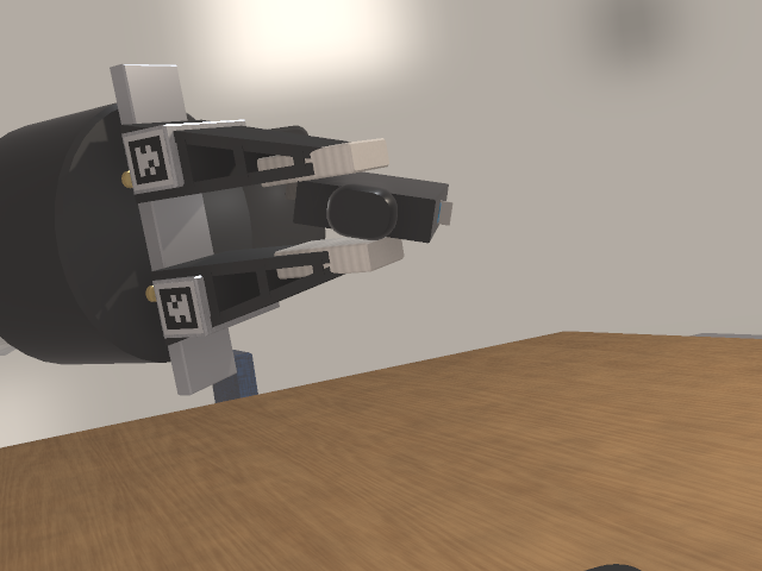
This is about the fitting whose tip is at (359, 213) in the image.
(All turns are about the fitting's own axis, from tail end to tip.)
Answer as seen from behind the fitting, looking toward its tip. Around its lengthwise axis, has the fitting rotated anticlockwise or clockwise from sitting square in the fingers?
Anticlockwise

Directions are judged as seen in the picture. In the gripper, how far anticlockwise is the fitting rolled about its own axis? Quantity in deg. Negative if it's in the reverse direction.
-16.9

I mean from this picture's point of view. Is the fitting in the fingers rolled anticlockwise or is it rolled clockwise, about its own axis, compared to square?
Clockwise

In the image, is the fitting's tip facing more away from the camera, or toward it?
Toward
